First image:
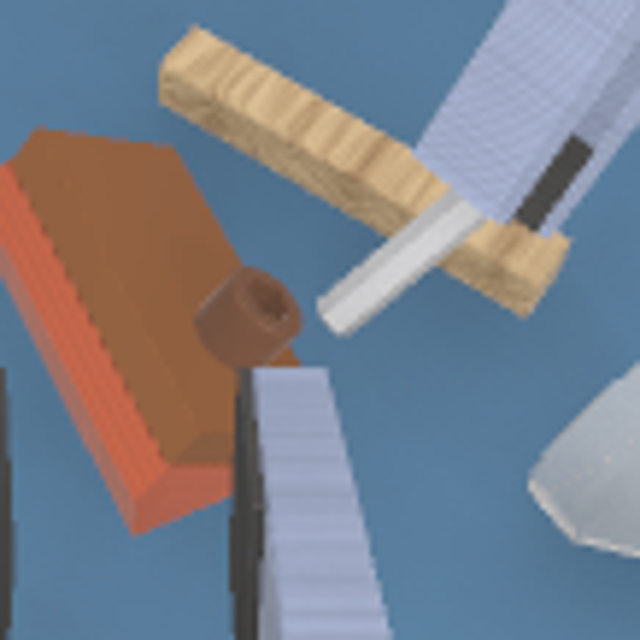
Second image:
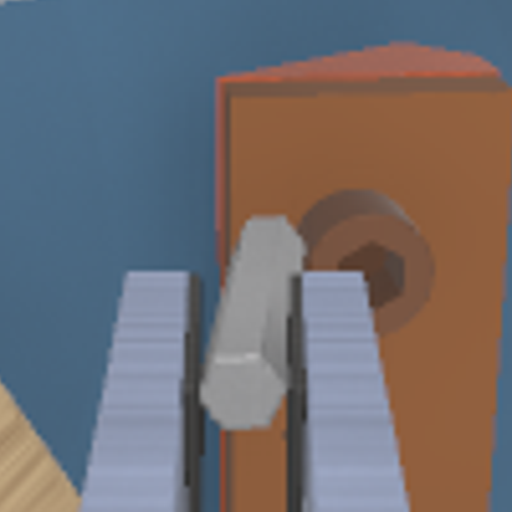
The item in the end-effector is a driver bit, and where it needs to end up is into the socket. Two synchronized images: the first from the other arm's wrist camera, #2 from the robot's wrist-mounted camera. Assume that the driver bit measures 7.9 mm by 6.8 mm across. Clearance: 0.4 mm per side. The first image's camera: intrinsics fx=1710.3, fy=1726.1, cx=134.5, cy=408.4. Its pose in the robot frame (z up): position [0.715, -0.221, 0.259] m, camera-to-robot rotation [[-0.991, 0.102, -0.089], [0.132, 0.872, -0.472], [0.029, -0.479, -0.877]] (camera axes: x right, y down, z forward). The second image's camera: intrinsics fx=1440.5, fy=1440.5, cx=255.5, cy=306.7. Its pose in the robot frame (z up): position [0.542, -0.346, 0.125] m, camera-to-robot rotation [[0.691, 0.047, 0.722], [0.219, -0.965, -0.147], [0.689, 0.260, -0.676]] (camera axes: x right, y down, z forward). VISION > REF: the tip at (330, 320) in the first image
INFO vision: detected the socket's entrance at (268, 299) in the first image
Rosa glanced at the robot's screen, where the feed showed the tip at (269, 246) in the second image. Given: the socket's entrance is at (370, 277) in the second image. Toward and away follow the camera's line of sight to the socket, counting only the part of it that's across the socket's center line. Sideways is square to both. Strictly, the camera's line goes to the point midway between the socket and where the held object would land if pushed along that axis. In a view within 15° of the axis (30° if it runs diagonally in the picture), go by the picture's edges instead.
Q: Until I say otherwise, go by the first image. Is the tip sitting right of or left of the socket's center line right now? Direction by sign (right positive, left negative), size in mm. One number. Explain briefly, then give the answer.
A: Tip at (330, 320), socket at (268, 299)
Gap along the axis ≈ 0.8 mm
Pushed straight in, it lands at (327, 323)
Its miss has a component of 58.7 px right
Scale that way ≈ 6.13 px/mm
Offset = 58.7 / 6.13 = 9.6 mm
Answer: 9.6
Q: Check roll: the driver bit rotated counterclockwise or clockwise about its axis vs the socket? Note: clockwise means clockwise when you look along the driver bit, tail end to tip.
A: Clockwise
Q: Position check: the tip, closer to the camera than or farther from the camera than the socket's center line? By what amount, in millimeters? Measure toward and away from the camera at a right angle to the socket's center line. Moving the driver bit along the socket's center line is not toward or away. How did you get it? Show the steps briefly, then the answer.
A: The first image: tip at (330, 320), socket at (268, 299)
The second image: tip at (269, 246), socket at (370, 277)
Let g be the gap along the axis, d the offset away from the first image's camera, and s the offset to the right in the first image
s ≈ 9.6 mm
In the first image it looks 4.5 mm out along the axis: 0.87 g + 0.49 d - 0.01 s = 4.5
In the second image it looks -7.6 mm across the axis (right is positive): -1.0 d + 0.03 s = -7.6
Solving: g = 0.8 mm, d = 7.9 mm
Answer: Farther, 7.9 mm
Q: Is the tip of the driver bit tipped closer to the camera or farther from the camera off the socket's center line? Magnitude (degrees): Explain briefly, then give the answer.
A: Tip at (330, 320)
20 mm back along its center line: (422, 243)
If it were straight, that would be at (408, 240)
The difference has a component of 9.2 px farther from the camera
At about 2.69 px/mm, that's 9.2 / 2.69 = 3.4 mm
Its tail end leans asin(3.4 / 20) = 10° that way, so its tip points closer to the camera
Answer: Closer, 10°
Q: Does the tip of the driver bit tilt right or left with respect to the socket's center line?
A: Left
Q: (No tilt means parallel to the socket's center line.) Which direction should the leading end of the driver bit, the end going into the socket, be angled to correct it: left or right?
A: right
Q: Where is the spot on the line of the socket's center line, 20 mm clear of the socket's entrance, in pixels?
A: (346, 217)
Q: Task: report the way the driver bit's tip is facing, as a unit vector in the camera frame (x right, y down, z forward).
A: [-0.69, 0.59, 0.43]
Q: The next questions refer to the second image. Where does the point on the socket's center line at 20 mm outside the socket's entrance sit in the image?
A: (412, 345)
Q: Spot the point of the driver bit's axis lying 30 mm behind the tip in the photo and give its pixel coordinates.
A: (249, 351)
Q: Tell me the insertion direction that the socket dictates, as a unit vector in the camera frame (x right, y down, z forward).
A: [-0.13, -0.35, 0.93]
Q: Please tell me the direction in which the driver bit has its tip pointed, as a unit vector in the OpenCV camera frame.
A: [0.07, -0.35, 0.93]
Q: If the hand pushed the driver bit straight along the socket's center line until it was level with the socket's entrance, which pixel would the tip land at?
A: (268, 243)
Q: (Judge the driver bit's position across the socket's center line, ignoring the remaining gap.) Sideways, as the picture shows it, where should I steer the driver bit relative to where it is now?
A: Further right
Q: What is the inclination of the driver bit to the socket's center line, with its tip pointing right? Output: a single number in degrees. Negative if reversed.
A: 10
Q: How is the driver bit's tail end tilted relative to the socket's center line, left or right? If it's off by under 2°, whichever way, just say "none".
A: Left
